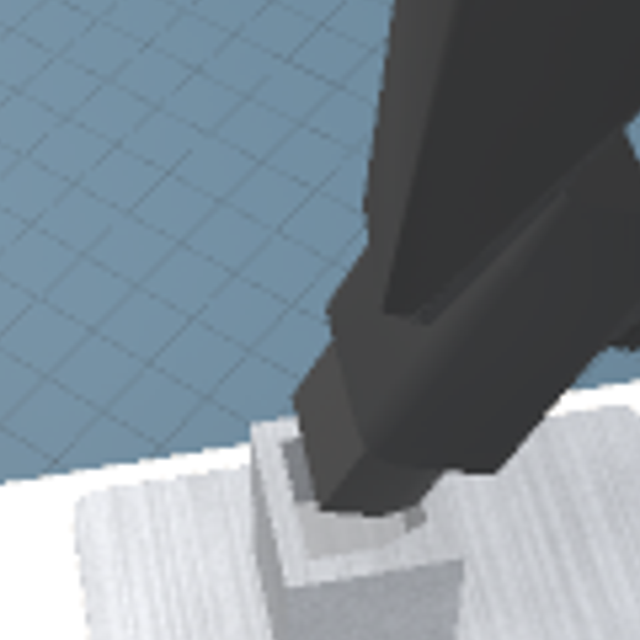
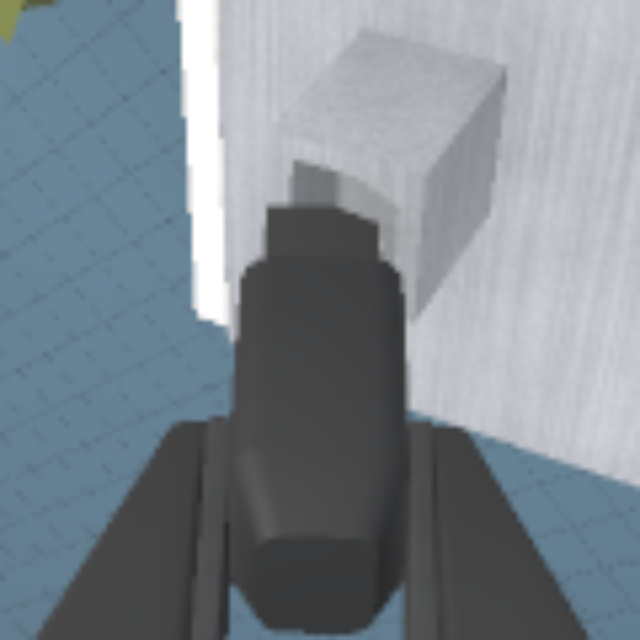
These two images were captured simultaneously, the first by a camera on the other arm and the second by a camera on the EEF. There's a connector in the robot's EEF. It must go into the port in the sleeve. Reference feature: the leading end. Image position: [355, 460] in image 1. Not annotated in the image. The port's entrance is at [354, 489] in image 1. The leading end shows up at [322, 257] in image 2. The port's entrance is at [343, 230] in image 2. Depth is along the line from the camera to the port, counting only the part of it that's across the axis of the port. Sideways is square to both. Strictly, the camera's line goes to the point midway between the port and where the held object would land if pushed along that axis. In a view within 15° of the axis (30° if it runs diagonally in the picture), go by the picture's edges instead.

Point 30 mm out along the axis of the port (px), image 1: [363, 276]
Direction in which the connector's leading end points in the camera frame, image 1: [-0.41, 0.66, 0.63]
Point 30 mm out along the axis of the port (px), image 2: [193, 420]
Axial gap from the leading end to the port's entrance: 4.7 mm
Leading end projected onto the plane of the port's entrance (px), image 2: [343, 230]
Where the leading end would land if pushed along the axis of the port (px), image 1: [354, 489]
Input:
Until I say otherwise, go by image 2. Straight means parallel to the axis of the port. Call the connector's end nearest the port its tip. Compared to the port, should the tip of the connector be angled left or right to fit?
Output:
Right.
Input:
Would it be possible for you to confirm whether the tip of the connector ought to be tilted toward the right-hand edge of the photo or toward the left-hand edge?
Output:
It ought to be tilted toward the right-hand edge.
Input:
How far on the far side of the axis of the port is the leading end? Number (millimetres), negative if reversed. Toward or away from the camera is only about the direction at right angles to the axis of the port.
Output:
0.1
